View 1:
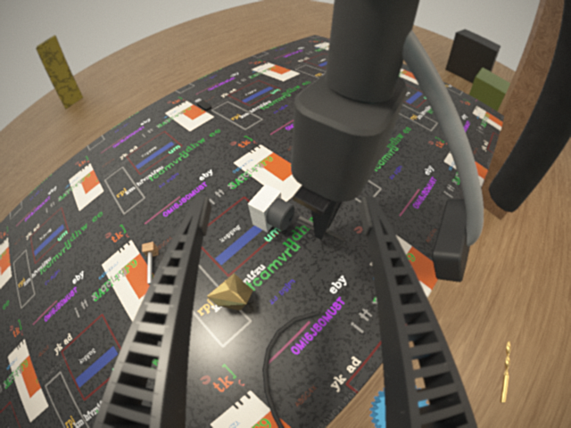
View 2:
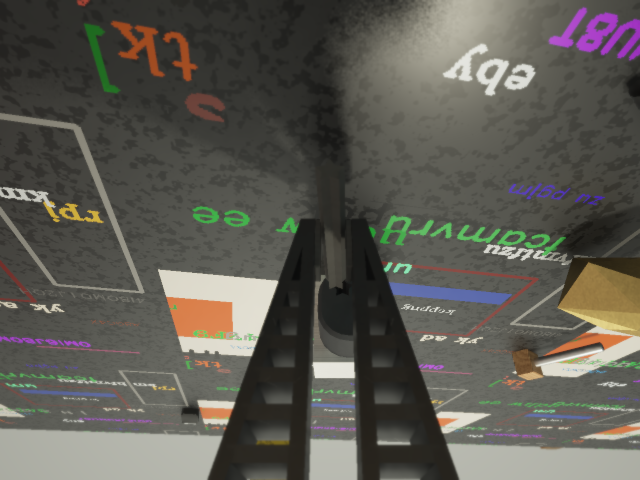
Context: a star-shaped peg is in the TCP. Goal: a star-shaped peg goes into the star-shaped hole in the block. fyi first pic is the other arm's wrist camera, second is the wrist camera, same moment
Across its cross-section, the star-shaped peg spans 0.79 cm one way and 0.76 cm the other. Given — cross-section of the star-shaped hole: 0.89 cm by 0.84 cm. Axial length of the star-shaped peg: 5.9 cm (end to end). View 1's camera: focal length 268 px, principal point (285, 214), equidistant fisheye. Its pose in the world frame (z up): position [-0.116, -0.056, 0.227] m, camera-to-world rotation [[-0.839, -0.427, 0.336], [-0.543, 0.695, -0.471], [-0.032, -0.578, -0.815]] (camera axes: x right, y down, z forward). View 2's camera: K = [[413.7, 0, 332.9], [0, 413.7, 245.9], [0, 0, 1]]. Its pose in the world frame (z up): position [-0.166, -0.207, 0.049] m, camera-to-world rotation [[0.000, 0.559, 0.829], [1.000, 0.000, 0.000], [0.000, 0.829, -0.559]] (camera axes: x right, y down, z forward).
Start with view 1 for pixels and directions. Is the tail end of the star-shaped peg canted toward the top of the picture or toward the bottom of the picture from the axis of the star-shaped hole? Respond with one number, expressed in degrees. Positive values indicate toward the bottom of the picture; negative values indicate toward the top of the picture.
-1

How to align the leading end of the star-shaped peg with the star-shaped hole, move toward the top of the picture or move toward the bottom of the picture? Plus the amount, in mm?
Down, 4 mm

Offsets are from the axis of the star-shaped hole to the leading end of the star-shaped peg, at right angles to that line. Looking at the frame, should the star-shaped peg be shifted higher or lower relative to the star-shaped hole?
Lower

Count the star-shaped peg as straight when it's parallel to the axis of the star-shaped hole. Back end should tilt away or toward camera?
toward

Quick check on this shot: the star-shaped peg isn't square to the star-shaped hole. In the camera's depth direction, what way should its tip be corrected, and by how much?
Away from the camera, 2°
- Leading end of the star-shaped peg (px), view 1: (298, 219)
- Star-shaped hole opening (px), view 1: (290, 218)
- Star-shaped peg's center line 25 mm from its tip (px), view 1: (318, 228)
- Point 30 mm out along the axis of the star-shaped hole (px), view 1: (313, 229)
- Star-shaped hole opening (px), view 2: (342, 287)
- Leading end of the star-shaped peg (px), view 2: (335, 281)
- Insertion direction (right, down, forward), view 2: [0.00, 0.56, 0.83]
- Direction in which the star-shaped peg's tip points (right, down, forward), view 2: [0.03, 0.57, 0.82]
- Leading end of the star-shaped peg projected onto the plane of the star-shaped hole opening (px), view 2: (335, 292)
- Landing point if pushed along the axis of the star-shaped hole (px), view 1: (292, 215)
